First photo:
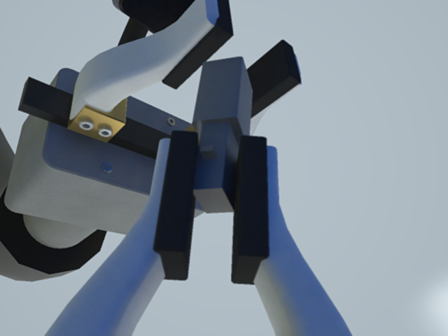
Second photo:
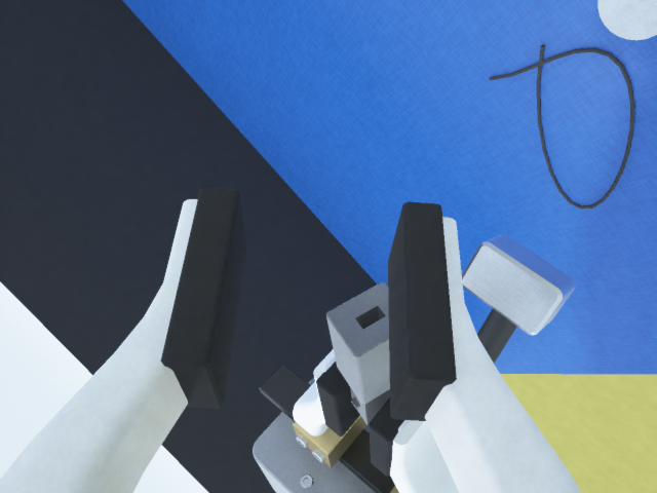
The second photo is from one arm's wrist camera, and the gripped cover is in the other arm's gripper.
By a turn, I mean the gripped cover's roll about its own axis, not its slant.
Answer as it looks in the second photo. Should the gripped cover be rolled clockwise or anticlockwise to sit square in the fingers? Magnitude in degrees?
anticlockwise, 18°

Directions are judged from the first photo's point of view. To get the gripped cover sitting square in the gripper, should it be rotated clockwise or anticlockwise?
clockwise

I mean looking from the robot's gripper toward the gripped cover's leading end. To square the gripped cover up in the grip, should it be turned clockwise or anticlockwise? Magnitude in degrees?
clockwise, 18°

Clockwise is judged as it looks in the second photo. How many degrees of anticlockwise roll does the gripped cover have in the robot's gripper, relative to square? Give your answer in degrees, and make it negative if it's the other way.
-18
